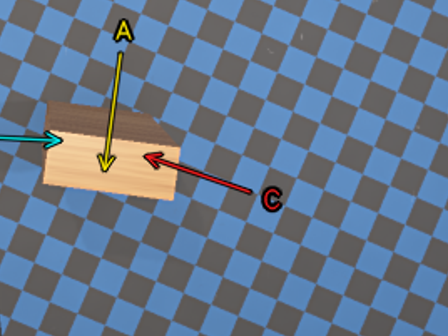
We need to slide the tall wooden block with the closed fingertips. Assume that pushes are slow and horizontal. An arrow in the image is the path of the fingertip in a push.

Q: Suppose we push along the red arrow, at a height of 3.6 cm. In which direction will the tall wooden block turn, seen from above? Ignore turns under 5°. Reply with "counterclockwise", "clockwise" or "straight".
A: straight
